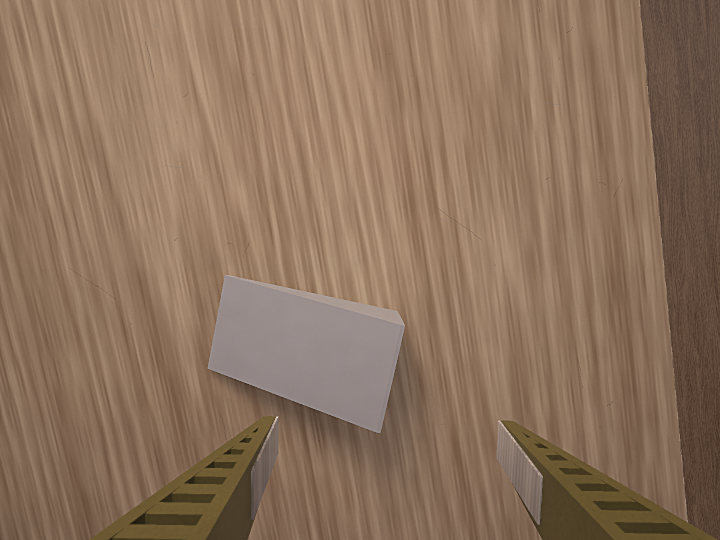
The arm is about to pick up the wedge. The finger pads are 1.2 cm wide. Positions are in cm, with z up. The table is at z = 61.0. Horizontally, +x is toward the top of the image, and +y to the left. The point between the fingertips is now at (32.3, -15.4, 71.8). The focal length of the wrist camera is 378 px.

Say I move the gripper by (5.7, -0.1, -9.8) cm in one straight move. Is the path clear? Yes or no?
Yes

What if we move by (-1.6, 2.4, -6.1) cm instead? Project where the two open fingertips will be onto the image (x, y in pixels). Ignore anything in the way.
(256, 401) and (399, 403)

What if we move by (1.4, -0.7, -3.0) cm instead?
(312, 360) and (488, 364)

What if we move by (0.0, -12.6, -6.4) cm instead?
(569, 365) and (710, 368)

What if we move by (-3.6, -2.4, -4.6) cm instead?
(357, 459) and (511, 461)

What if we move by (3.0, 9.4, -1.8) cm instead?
(18, 326) and (213, 329)

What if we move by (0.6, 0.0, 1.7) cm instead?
(263, 446) and (521, 451)

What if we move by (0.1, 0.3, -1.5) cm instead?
(279, 410) and (473, 414)
